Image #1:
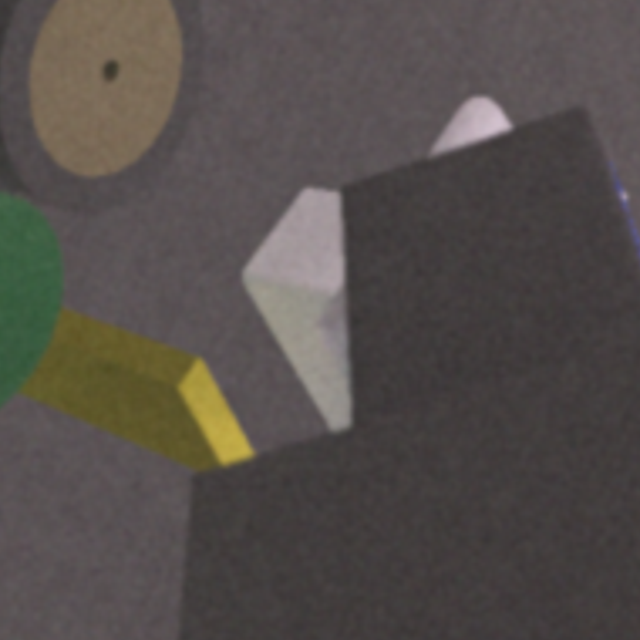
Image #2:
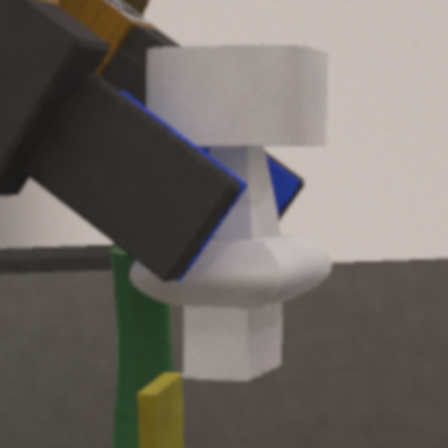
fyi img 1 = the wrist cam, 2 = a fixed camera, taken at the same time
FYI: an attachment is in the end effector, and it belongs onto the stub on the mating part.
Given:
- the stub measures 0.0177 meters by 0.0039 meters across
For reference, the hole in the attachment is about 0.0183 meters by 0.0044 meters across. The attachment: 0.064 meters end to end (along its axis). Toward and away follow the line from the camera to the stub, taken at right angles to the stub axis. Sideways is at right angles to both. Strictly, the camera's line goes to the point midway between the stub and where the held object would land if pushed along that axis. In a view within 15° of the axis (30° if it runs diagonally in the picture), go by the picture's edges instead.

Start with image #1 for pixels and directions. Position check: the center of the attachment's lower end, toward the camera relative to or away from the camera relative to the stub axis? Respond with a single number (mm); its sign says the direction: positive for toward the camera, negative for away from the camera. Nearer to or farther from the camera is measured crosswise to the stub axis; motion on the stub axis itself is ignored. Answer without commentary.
-7.3
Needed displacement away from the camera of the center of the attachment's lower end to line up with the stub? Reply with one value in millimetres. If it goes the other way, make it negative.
-7.3
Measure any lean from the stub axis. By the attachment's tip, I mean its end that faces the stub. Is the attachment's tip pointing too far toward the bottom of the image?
Yes
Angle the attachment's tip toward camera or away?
toward
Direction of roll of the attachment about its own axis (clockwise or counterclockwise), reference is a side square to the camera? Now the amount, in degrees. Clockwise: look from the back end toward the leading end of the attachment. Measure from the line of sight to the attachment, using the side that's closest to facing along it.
34° clockwise
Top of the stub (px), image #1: [218, 424]
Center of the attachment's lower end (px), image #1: [321, 315]
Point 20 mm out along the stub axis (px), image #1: [377, 487]
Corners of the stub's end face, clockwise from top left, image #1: [200, 356], [255, 457], [236, 488], [178, 387]
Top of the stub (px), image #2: [160, 383]
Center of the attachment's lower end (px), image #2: [233, 371]
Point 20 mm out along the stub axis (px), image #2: [158, 290]
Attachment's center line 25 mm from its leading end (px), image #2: [235, 250]
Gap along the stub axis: 3.4 mm
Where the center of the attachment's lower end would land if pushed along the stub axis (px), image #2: [233, 388]
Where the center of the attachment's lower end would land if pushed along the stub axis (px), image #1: [297, 307]
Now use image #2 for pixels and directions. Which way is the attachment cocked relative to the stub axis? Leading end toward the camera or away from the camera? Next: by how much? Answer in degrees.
7° toward
